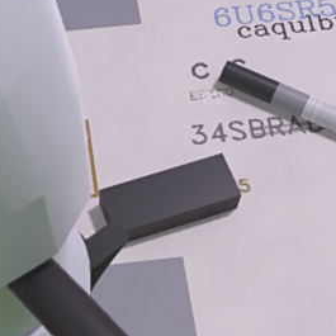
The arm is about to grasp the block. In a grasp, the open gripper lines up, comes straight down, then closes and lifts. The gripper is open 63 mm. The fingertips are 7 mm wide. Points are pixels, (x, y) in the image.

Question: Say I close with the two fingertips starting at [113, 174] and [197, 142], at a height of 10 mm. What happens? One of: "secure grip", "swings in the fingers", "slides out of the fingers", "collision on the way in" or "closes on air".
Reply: closes on air
